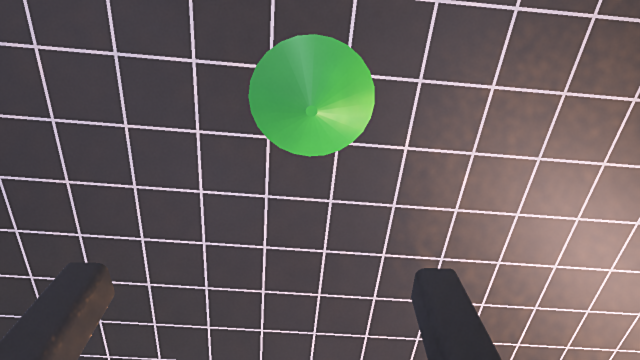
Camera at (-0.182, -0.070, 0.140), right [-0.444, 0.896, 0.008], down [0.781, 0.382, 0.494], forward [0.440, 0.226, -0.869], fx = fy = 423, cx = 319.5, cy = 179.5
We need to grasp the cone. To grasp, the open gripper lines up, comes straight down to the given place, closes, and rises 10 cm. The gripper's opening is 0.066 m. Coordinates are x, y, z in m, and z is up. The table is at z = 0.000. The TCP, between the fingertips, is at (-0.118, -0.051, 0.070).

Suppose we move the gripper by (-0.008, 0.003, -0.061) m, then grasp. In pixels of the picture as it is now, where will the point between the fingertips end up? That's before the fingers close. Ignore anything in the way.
(300, 141)

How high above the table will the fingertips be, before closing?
0.010 m

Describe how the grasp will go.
The fingers miss it, and close on air.

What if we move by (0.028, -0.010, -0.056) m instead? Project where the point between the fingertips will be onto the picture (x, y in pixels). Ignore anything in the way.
(223, 216)
